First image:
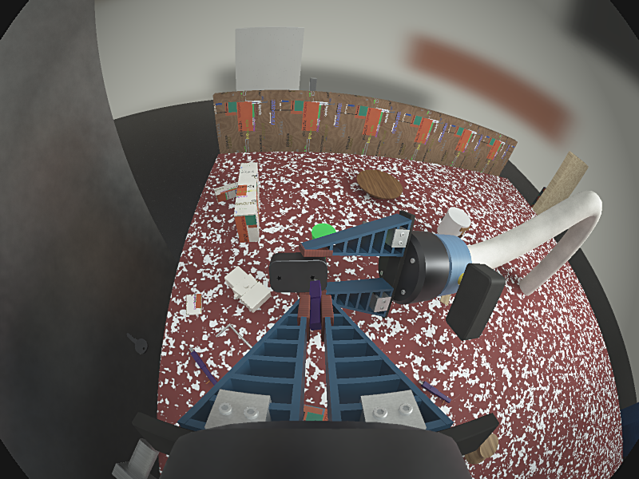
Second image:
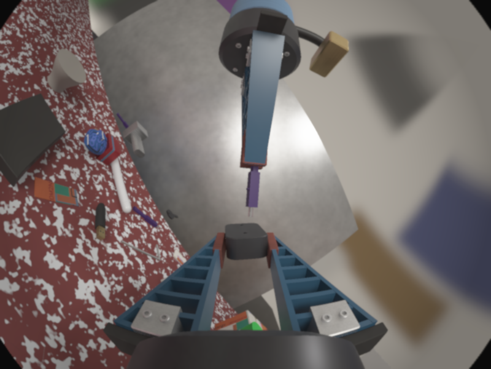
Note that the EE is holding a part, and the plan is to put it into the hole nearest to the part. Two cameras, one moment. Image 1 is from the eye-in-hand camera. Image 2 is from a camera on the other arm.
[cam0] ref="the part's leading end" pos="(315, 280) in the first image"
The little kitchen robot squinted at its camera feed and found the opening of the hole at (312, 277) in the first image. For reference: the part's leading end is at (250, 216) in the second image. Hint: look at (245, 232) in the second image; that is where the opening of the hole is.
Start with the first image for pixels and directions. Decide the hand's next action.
Tilt the part's rear end 3 deg right and 7 deg away from the camera, pivoting on its leading end. Twist it 9 deg clockwise, as seen from its rear end. Shift the part 2.3 mm left and 3.9 mm away from the camera. Then guide it straight in.
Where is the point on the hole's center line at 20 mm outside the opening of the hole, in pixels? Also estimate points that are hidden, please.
(313, 291)
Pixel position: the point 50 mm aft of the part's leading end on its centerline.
(315, 316)
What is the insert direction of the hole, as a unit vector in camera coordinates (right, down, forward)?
[-0.08, -0.35, 0.93]
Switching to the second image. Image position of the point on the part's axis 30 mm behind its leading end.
(253, 175)
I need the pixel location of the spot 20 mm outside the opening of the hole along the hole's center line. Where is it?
(244, 206)
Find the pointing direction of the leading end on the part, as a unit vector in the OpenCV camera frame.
[-0.08, 0.99, -0.09]
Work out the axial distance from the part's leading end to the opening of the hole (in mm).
12.2 mm
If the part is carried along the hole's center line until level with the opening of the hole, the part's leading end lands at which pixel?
(251, 233)
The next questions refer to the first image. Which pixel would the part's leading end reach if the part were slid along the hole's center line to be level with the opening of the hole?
(314, 273)
